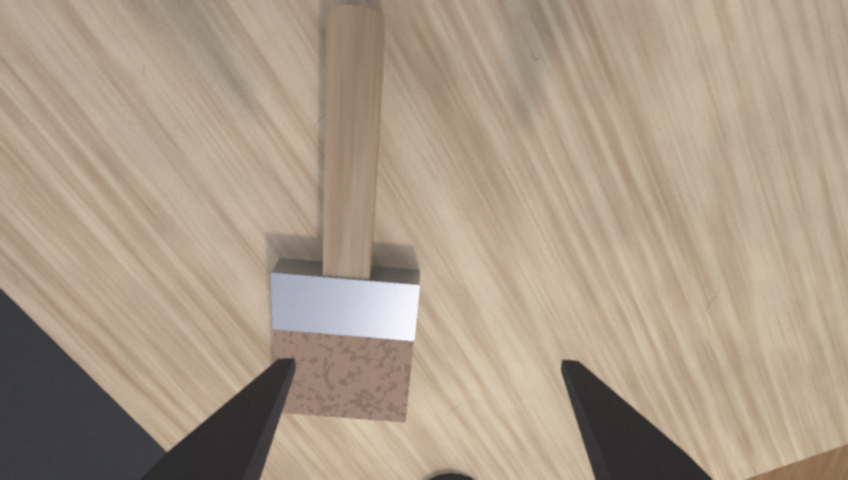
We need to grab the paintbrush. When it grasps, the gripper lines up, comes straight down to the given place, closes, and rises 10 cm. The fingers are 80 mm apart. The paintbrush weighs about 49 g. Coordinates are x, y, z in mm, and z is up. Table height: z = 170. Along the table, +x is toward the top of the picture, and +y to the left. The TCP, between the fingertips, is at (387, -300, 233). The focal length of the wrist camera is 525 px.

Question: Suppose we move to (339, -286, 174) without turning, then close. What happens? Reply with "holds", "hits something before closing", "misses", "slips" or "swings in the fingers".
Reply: hits something before closing

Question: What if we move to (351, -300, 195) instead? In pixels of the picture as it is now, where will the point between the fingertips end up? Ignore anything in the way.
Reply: (429, 377)

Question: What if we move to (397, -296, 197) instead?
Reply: (417, 279)
